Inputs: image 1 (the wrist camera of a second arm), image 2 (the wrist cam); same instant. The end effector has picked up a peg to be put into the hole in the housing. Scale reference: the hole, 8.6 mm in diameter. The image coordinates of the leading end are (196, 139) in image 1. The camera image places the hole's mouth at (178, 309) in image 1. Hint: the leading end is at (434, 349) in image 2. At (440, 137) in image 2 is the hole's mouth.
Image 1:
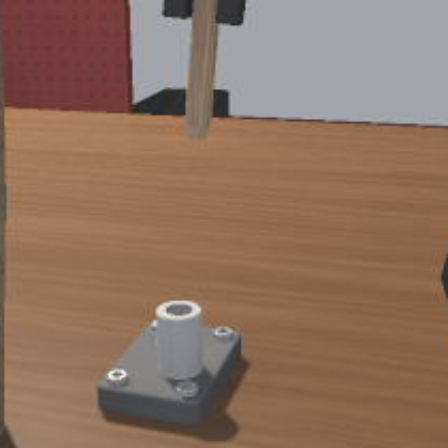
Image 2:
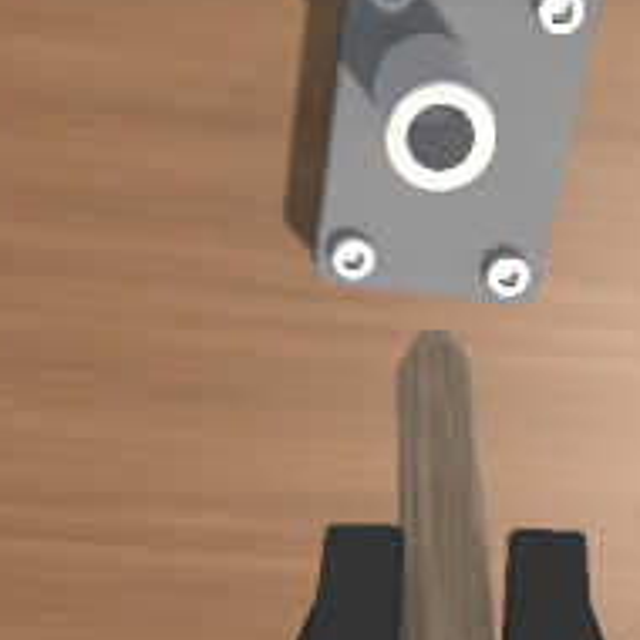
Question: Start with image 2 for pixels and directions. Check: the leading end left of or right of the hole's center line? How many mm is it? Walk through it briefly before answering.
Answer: Leading end at (434, 349), hole at (440, 137)
Gap along the axis ≈ 52.7 mm
Pushed straight in, it lands at (394, 159)
Its miss has a component of 49.9 px left
Scale that way ≈ 8.02 px/mm
Offset = 49.9 / 8.02 = 6.2 mm
=> Left, 6.2 mm

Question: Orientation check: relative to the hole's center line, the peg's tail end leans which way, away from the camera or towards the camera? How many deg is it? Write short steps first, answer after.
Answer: If it were straight, the peg would be seen about 27° from end-on
It's seen about 36° from end-on
Its tail end leans 36 - 27 = 9° away from the camera, so its leading end points towards the camera
=> Away, 9 deg

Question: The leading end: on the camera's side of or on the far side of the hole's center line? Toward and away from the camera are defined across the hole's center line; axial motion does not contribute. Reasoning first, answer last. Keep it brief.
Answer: Image 2: leading end at (434, 349), hole at (440, 137)
Image 1: leading end at (196, 139), hole at (178, 309)
Let g be the gap along the axis, d the offset away from image 2's camera, and s the offset to the right in image 2
s ≈ -6.2 mm
In image 2 it looks 19.0 mm out along the axis: 0.34 g + 0.94 d + 0.04 s = 19.0
In image 1 it looks 48.4 mm out along the axis: 0.91 g + 0.42 d - 0.02 s = 48.4
Solving: g = 52.3 mm, d = 1.5 mm
=> Far side

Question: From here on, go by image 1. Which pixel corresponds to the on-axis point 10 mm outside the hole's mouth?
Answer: (178, 279)

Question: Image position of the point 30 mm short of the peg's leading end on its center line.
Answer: (204, 31)

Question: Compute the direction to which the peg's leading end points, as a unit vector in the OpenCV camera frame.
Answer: [-0.08, 0.98, 0.20]

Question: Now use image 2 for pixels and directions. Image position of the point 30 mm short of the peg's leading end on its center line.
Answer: (443, 558)

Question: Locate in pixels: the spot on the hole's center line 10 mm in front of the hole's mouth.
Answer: (448, 166)

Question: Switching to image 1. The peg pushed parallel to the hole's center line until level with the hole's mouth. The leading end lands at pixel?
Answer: (198, 307)
